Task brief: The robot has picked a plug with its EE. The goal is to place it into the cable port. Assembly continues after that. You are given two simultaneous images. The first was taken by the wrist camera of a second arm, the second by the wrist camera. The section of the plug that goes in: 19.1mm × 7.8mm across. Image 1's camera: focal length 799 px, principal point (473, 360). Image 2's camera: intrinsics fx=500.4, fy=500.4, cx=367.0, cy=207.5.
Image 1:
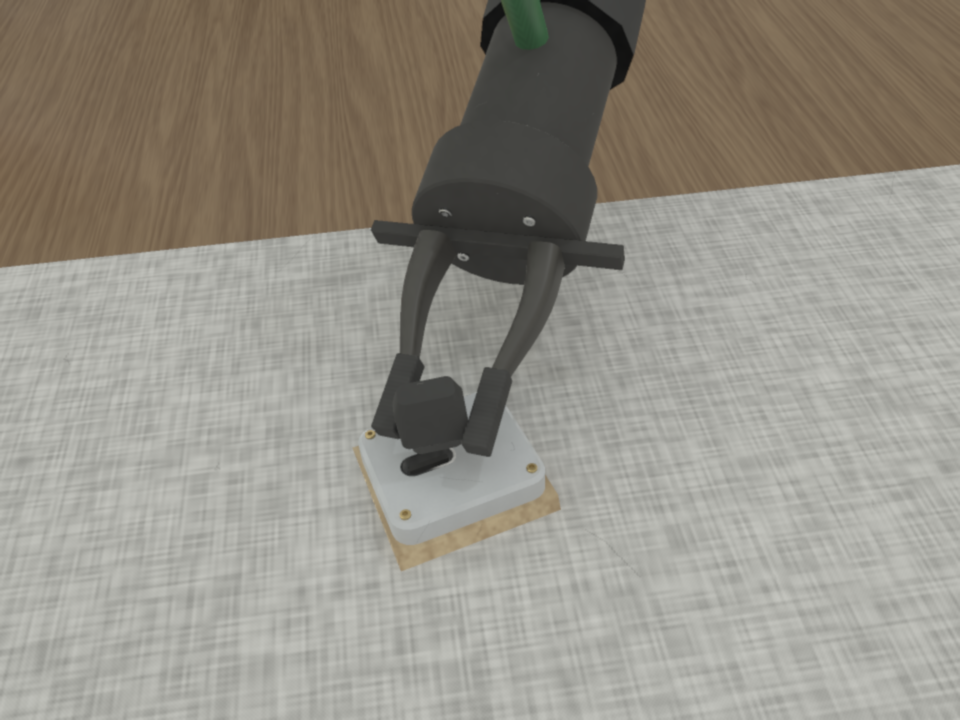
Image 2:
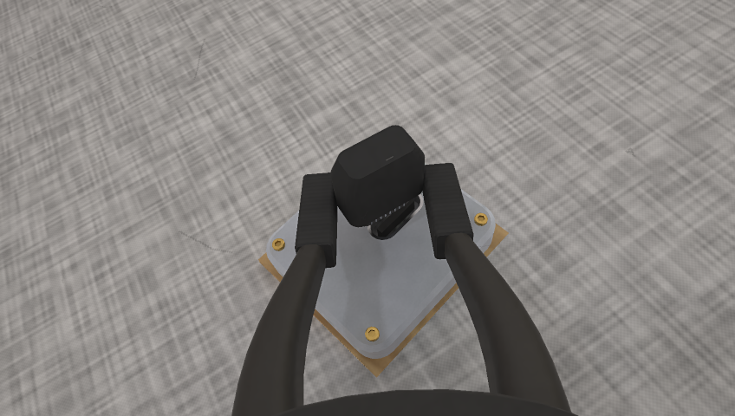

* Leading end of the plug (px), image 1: (437, 443)
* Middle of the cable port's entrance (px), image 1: (428, 460)
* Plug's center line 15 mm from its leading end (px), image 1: (431, 415)
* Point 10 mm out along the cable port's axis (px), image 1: (425, 442)
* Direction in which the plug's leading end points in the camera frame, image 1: [0.12, 0.72, 0.68]
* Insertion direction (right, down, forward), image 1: [0.06, 0.74, 0.67]
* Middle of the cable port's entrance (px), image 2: (395, 213)
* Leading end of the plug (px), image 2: (381, 206)
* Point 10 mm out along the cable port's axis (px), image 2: (393, 198)
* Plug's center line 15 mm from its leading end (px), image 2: (378, 178)
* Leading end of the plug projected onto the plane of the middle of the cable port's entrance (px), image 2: (383, 219)
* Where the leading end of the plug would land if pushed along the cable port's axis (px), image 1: (440, 459)

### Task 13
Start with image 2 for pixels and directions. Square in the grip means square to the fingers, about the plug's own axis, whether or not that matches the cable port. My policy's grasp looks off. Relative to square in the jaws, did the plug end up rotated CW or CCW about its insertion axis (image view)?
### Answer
CCW

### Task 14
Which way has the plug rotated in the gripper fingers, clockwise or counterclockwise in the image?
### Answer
Counterclockwise

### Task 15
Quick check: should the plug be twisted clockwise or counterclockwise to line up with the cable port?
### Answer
counterclockwise

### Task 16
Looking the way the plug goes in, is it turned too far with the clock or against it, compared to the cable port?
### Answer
With it

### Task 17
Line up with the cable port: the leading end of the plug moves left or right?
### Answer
Right

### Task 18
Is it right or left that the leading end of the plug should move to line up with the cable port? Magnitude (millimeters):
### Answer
4.1 mm right

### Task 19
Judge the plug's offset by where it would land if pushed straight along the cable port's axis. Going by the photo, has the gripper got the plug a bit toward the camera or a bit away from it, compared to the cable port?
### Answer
A bit toward the camera, 1.7 mm.

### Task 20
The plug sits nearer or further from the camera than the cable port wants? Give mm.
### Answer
Nearer, 1.7 mm.

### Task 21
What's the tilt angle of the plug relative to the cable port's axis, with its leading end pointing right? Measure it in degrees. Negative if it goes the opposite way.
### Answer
-3

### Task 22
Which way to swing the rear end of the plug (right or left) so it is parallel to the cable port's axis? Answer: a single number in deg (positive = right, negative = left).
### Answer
-3

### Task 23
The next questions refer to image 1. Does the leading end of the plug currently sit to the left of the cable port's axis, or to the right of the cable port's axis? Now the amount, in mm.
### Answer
4.4 mm right

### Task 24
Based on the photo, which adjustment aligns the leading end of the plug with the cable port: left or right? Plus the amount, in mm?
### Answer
4.4 mm left
